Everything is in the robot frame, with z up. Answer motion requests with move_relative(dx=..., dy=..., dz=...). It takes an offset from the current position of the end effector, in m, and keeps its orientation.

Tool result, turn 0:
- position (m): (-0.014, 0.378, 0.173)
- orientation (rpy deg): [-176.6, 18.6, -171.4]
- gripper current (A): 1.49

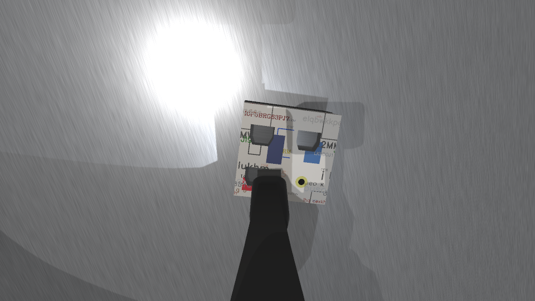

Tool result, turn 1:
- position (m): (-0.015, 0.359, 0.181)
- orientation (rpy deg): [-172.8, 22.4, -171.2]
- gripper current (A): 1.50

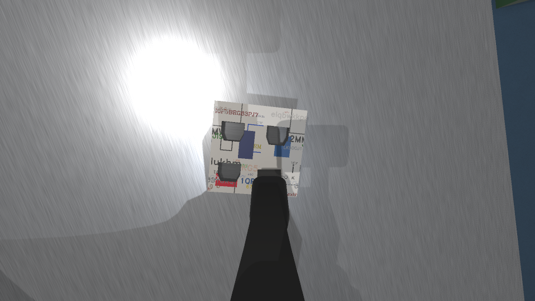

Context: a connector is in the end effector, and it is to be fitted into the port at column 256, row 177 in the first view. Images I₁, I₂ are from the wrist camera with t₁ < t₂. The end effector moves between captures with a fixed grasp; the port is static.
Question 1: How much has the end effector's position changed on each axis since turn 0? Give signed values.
(-0.001, -0.019, 0.008)
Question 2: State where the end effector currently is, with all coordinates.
(-0.015, 0.359, 0.181)
